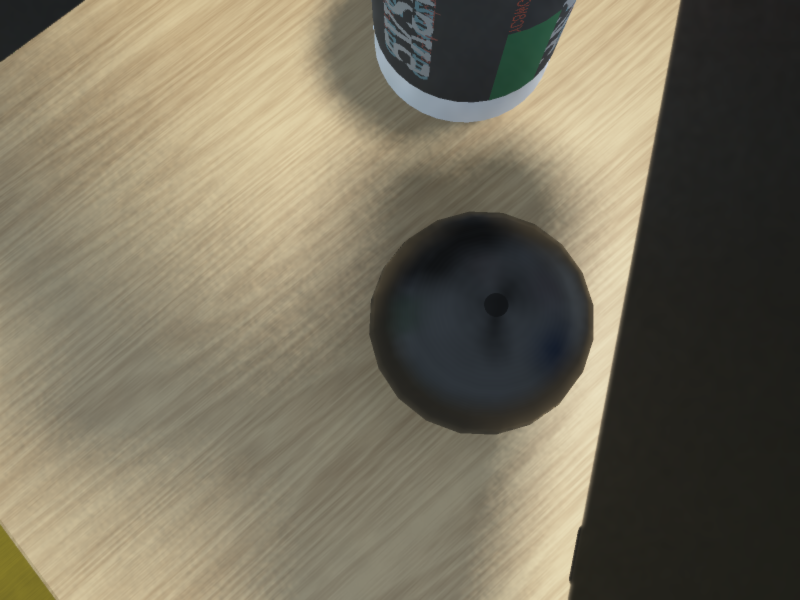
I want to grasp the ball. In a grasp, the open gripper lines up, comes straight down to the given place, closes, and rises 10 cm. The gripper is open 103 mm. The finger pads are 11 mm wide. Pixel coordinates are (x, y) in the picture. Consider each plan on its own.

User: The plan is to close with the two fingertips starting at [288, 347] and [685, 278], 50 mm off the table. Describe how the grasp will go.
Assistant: It slips out of the fingers as they lift.

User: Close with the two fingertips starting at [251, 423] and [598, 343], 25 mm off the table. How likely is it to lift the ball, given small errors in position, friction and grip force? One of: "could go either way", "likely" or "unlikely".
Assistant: could go either way

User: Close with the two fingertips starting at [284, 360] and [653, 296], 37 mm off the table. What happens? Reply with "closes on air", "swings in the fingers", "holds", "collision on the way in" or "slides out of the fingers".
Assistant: holds
